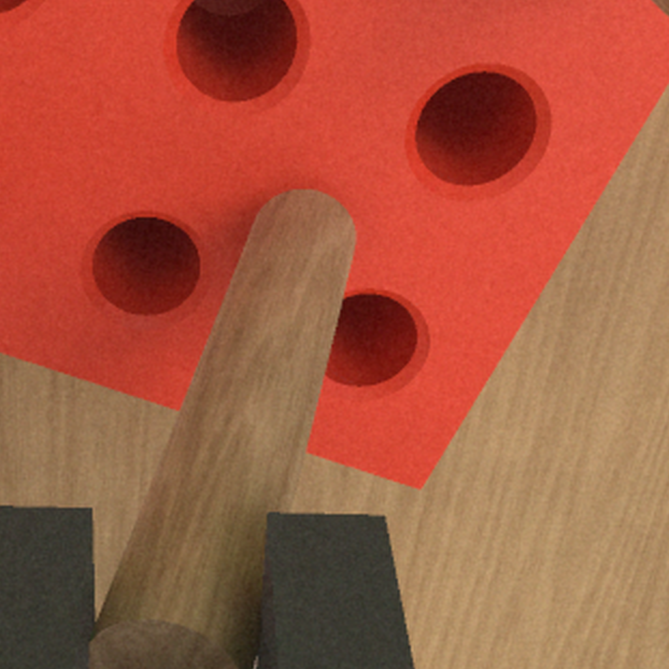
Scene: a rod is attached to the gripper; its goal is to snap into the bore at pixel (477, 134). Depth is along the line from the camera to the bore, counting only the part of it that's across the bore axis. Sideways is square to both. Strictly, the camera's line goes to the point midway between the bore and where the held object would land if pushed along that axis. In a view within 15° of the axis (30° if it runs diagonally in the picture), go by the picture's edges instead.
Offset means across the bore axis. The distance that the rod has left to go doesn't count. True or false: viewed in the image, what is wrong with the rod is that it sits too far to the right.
False
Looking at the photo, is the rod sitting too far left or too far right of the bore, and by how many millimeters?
Too far left, 24.3 mm
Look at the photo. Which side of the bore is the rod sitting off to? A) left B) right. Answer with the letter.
A
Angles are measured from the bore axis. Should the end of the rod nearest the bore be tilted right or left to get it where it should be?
left
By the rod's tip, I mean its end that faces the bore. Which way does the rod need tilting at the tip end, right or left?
Left
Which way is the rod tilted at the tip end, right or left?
Right
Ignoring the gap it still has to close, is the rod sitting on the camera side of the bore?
No
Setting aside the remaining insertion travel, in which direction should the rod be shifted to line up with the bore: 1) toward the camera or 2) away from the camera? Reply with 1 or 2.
1
